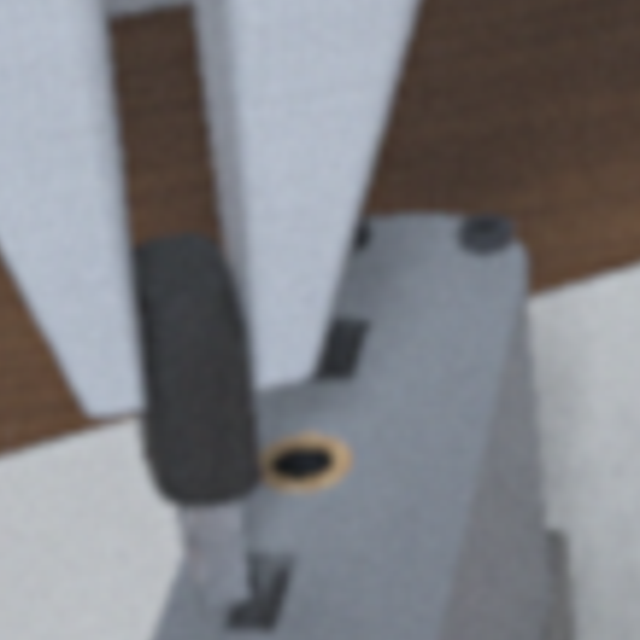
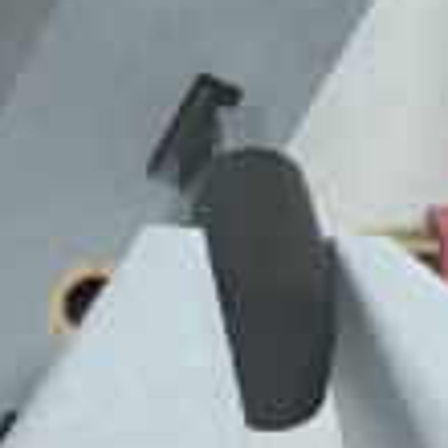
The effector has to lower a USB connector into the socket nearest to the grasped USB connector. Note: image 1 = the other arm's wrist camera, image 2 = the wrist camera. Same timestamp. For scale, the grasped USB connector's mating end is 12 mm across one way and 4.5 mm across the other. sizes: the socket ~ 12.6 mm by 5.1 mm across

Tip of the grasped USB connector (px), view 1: (214, 573)
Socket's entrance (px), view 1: (261, 591)
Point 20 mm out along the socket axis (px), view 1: (237, 423)
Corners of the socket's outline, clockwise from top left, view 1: (249, 551), (299, 552), (274, 633), (222, 631)
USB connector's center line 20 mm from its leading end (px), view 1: (194, 396)
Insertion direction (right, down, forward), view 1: [0.11, 0.86, 0.49]
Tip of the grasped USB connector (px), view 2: (233, 161)
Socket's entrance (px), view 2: (192, 133)
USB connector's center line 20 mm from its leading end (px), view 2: (256, 268)
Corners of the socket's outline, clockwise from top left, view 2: (200, 70), (245, 91), (185, 195), (141, 175)
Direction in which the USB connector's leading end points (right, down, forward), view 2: [0.03, -0.40, 0.91]
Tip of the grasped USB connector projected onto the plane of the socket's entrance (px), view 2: (231, 153)
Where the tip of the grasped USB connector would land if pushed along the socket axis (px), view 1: (216, 588)

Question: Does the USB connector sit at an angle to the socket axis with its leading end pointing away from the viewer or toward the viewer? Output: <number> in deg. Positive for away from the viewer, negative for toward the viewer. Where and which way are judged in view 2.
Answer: -3.3

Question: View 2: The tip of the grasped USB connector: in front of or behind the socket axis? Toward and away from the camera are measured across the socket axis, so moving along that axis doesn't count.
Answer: Behind

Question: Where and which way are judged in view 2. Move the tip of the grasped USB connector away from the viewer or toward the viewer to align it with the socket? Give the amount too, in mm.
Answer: 3.4 mm toward

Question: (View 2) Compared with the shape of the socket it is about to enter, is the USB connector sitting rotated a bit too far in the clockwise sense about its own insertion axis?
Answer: No

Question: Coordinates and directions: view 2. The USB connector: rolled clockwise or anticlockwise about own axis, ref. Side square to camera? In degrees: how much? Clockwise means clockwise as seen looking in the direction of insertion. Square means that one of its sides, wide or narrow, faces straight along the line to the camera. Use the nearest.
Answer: 15.2 deg clockwise

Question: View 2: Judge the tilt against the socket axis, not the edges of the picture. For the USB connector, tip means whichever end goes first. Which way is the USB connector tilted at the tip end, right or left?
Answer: Right

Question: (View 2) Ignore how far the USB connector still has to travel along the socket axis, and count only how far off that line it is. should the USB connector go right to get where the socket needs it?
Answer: no

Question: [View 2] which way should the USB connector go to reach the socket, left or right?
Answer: left

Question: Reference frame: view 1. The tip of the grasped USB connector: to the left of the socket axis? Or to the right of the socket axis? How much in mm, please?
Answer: 4.3 mm left

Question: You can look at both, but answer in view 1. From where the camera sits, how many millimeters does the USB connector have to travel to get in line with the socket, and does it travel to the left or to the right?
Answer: 4.3 mm, to the right
